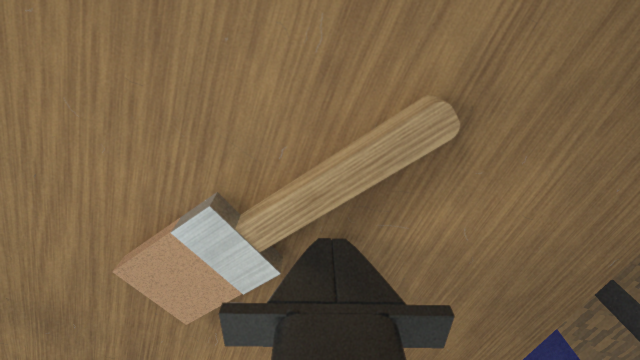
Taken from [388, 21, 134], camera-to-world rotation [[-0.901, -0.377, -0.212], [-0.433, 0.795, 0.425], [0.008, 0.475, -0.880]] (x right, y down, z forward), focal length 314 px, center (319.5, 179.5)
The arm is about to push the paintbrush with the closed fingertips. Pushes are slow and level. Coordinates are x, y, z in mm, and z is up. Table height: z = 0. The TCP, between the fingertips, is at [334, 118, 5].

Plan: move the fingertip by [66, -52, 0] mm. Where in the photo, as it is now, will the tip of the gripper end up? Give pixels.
[246, 106]

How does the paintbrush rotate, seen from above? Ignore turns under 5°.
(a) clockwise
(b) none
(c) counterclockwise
c
